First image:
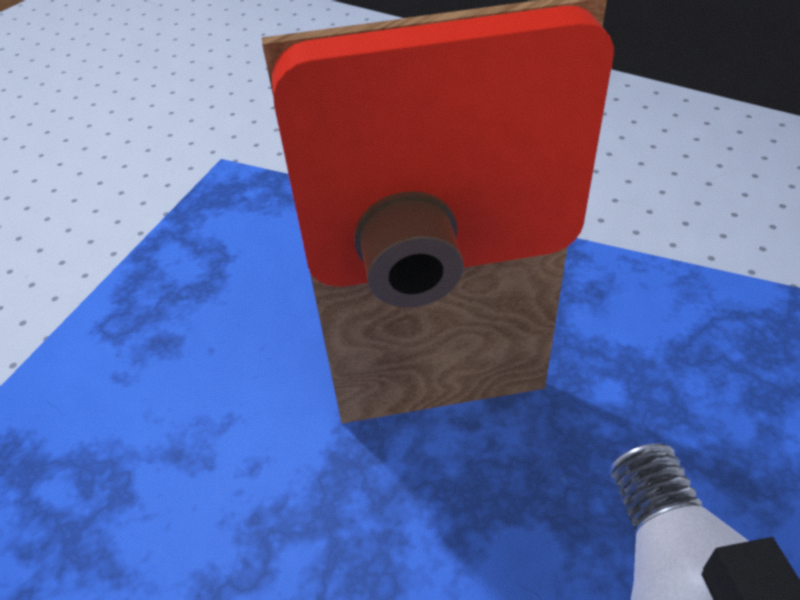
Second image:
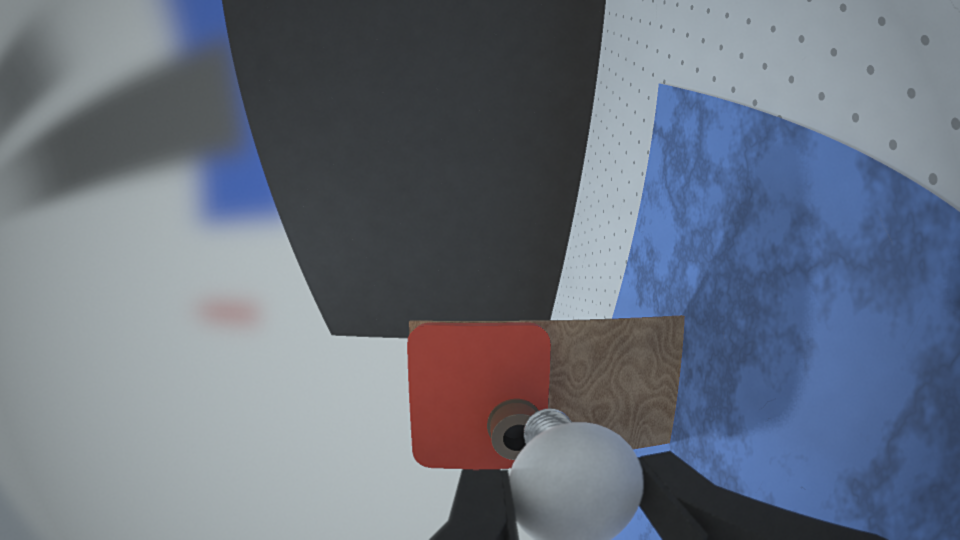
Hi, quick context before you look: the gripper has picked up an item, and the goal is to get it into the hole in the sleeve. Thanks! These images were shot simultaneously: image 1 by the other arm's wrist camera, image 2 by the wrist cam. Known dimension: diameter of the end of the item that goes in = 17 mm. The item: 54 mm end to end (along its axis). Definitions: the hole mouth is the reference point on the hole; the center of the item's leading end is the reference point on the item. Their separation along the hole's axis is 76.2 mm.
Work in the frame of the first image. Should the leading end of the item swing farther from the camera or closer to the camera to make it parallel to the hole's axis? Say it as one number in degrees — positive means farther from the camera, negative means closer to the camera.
1

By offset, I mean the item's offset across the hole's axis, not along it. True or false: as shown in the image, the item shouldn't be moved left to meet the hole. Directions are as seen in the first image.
False

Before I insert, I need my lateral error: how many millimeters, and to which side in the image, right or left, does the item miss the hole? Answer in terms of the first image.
40.7 mm, right

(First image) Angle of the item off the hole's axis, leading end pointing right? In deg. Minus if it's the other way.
-2

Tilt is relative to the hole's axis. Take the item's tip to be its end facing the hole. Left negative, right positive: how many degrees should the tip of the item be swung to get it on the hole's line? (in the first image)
2°
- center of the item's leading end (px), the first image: [640, 461]
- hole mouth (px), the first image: [416, 274]
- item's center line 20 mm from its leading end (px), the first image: [677, 537]
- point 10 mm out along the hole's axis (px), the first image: [421, 296]
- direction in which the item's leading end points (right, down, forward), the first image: [-0.19, -0.71, 0.68]
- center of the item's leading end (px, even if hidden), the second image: [547, 429]
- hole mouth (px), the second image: [518, 438]
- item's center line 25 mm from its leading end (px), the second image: [564, 464]
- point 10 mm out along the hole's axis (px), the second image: [520, 446]
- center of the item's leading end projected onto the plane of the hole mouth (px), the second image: [521, 369]
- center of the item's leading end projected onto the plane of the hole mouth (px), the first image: [545, 254]

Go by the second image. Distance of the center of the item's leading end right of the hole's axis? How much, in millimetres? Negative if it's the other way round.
13.0
